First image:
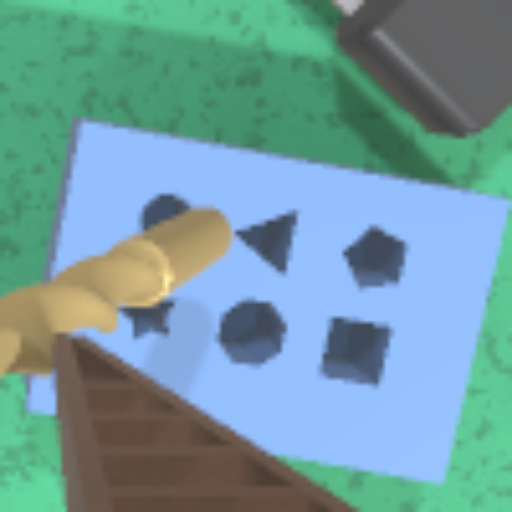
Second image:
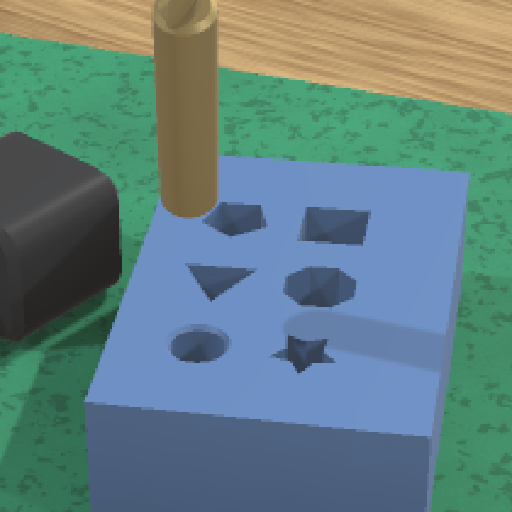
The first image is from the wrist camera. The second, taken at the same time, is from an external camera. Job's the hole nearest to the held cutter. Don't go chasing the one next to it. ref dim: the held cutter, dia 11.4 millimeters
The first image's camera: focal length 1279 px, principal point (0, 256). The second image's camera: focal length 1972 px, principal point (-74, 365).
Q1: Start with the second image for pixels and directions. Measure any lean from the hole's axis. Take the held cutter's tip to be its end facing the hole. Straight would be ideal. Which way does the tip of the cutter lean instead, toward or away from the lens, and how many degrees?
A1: Away from the lens, 21°
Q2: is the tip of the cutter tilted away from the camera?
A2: yes
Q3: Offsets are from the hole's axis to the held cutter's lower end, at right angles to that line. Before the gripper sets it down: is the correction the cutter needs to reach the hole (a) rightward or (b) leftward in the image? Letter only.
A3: a
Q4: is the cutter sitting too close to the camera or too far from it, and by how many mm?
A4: too far from the camera, 3 mm
